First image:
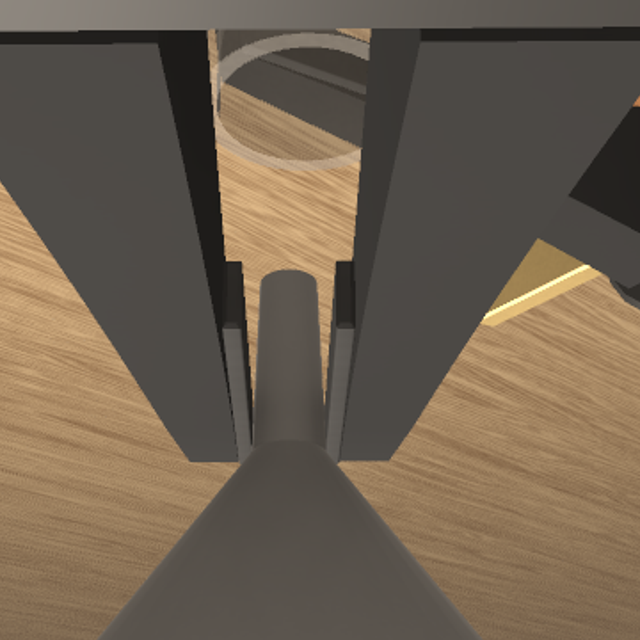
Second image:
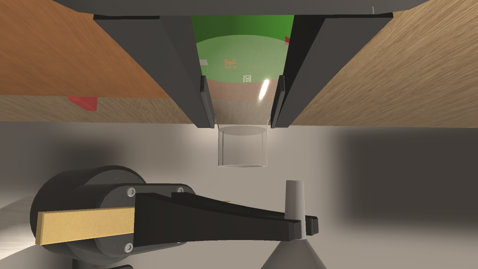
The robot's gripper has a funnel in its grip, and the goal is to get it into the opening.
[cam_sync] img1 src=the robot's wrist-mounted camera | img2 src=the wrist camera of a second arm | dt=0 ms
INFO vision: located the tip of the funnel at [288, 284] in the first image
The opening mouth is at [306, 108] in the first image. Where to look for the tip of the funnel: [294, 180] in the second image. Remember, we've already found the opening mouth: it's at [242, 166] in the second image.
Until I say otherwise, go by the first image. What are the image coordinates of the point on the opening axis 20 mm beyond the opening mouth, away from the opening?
[307, 282]
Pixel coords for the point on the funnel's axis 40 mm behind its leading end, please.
[289, 604]
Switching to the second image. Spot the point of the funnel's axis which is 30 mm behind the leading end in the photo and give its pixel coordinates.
[294, 258]
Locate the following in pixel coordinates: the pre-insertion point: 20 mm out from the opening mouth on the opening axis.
[242, 211]
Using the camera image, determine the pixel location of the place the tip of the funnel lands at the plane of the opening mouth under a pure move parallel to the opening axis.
[294, 164]
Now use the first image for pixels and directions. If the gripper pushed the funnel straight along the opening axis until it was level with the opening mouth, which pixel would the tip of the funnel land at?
[288, 236]
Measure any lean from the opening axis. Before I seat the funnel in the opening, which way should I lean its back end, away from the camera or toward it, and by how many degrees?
Away from the camera, by 2 degrees.
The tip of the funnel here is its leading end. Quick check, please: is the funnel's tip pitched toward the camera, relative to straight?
No
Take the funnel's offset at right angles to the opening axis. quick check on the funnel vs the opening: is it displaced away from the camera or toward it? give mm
away from the camera, 25.1 mm
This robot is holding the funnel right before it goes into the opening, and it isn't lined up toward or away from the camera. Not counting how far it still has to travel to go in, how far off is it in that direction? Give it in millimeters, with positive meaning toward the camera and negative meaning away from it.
-25.1 mm
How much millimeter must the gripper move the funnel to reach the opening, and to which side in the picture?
2.1 mm to the right
